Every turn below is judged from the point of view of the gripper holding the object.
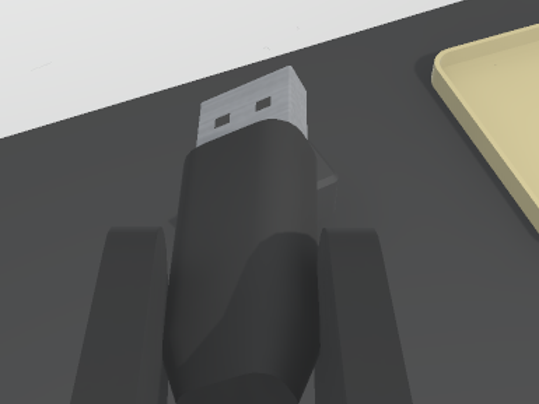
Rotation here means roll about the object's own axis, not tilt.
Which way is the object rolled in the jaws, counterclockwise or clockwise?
counterclockwise
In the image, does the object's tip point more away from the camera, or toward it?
away
